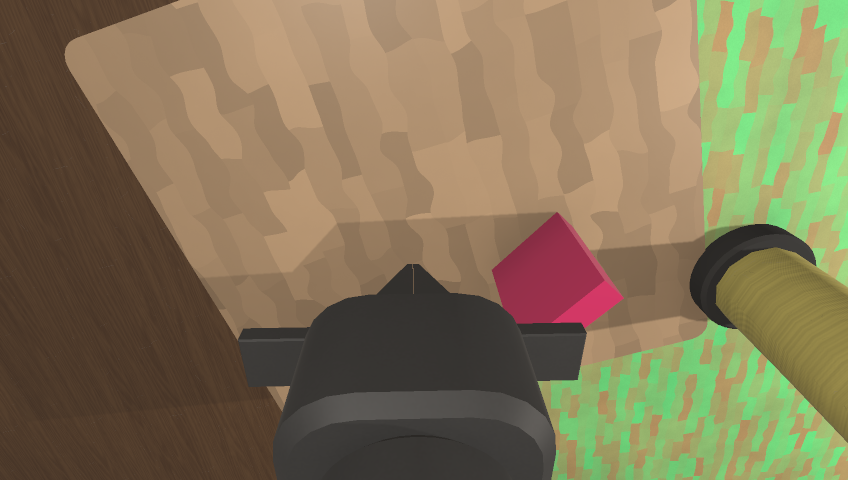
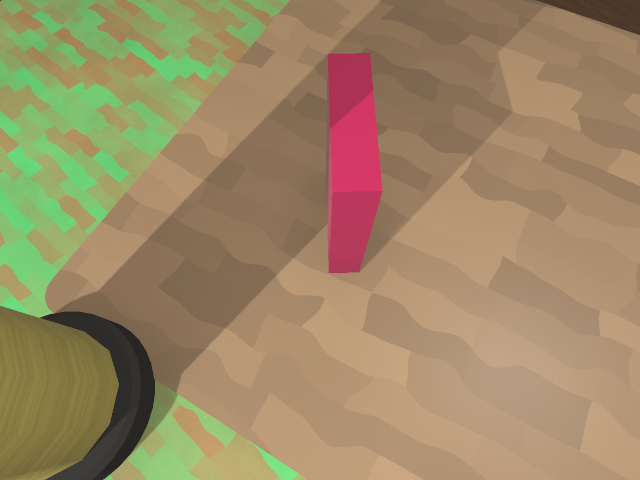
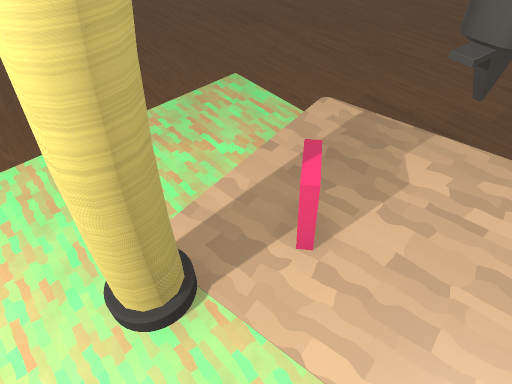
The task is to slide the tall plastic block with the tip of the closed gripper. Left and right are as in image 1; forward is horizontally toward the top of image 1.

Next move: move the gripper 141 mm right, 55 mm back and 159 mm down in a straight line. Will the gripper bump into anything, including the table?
Yes.
